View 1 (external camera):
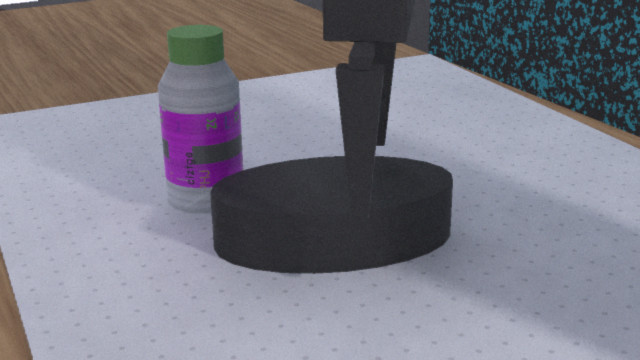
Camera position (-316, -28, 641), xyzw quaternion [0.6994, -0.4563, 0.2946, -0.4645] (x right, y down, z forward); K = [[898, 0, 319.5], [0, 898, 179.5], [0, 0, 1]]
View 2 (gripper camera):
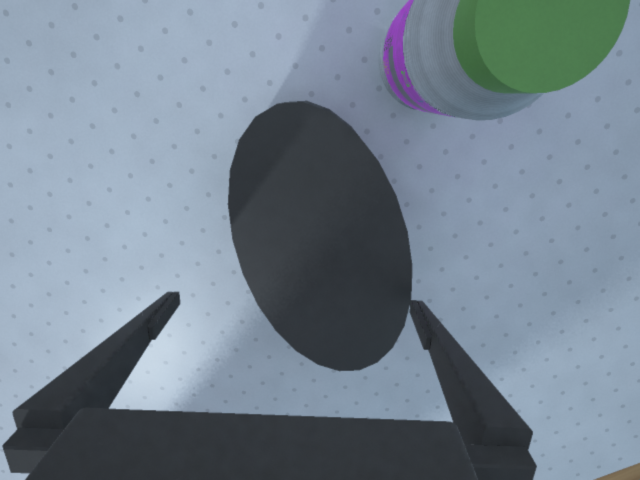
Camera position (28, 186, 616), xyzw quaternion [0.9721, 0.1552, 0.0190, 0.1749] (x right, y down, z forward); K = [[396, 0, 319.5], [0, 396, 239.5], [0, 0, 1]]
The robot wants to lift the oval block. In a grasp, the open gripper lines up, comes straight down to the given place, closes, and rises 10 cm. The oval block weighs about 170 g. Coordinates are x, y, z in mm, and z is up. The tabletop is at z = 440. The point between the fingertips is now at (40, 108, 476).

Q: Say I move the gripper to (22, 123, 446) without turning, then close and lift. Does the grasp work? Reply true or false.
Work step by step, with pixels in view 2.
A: Open fingertips: (169, 227) and (371, 235)
Their height above the table: 6 mm
Way in: a finger hits the oval block at (378, 260).
Answer: false

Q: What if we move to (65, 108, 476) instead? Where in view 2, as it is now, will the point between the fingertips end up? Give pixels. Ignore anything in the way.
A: (353, 318)

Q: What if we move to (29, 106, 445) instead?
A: (276, 267)

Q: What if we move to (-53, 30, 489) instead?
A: (22, 413)

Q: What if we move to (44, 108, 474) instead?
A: (303, 301)

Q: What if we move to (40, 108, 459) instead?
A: (297, 282)

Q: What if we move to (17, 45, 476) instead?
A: (204, 404)

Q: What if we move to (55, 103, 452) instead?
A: (327, 293)

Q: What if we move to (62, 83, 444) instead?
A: (326, 324)
